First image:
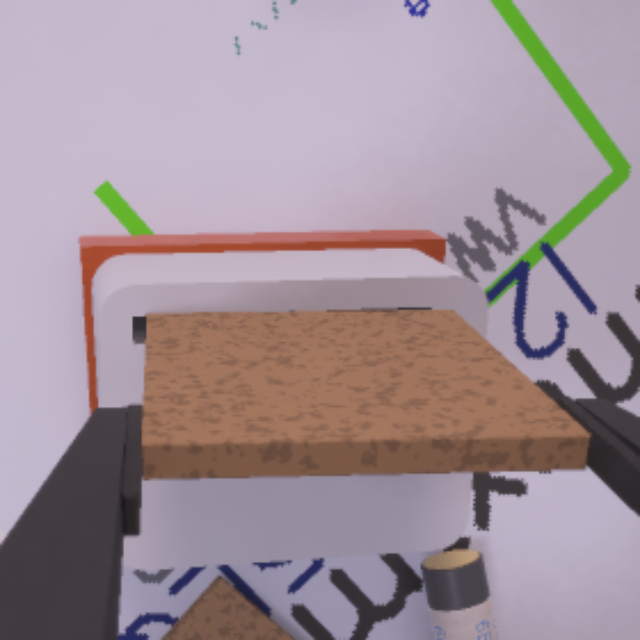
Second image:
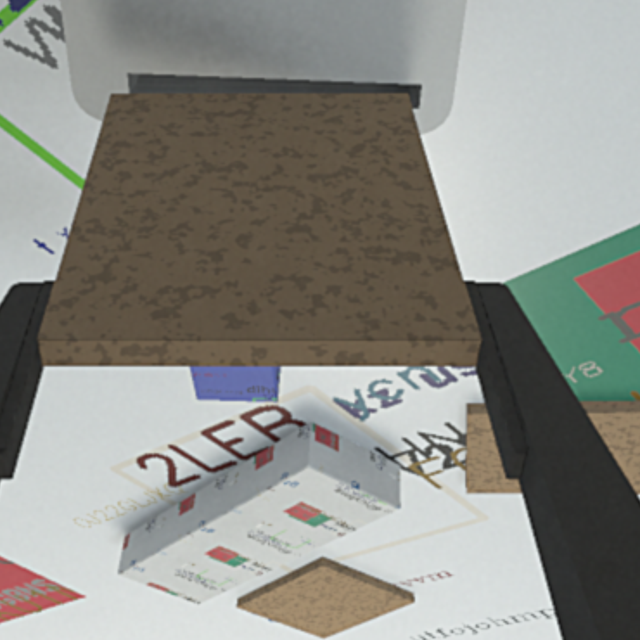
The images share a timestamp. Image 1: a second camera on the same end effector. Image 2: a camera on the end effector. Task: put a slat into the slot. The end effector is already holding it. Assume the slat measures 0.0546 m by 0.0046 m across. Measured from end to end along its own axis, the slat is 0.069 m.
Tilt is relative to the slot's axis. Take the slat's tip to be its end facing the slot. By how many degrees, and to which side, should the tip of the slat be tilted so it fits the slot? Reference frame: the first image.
5° to the left

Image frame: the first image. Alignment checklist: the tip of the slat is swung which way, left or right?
right

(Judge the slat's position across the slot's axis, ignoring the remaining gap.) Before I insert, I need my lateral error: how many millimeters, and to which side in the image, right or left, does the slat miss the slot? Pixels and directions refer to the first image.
2 mm, right

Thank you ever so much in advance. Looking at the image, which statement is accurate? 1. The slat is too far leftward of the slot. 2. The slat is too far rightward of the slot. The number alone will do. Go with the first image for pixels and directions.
2

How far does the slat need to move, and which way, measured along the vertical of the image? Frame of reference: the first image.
1 mm toward the bottom

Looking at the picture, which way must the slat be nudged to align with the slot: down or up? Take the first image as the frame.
Down

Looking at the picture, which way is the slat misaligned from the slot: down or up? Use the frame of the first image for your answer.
Up
